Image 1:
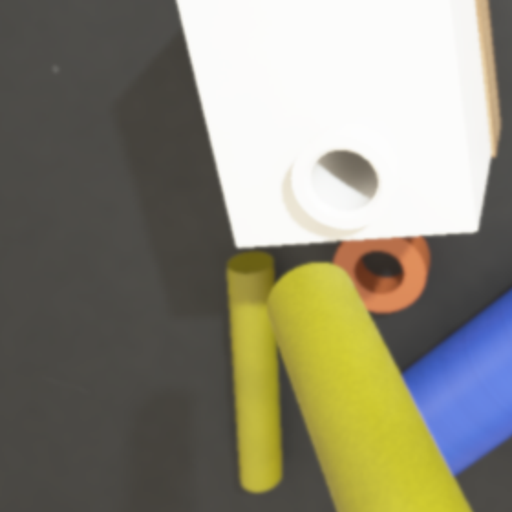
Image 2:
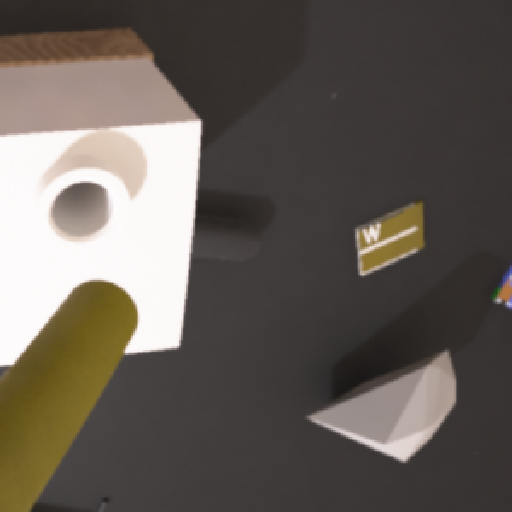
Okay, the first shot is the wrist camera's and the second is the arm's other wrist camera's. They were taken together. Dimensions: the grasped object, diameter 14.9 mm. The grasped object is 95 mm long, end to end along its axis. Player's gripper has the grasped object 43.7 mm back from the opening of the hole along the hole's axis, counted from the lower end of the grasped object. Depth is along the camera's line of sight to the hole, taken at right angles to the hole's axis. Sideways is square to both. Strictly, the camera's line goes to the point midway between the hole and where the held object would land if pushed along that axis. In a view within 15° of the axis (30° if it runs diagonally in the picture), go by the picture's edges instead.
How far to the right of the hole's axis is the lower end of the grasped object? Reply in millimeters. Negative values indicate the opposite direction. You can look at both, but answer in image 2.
-3.6
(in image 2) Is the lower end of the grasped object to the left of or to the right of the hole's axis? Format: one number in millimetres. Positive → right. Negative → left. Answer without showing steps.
-3.6
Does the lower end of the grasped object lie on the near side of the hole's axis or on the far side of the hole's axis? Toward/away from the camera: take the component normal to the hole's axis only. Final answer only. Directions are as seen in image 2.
Near side
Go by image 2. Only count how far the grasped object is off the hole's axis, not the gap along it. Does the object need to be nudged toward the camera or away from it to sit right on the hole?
Away from it
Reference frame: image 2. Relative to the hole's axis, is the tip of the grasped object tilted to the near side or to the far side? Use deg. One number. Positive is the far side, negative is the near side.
18
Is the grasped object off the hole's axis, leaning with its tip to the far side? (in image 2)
Yes
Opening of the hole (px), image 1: (343, 183)
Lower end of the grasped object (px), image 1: (310, 299)
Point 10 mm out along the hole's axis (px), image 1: (331, 202)
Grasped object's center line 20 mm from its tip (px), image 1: (343, 373)
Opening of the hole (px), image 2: (83, 211)
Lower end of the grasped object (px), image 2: (101, 314)
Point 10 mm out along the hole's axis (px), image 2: (91, 233)
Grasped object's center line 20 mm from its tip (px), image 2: (66, 366)
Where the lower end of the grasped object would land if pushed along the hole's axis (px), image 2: (65, 204)
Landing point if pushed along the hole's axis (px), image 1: (364, 191)
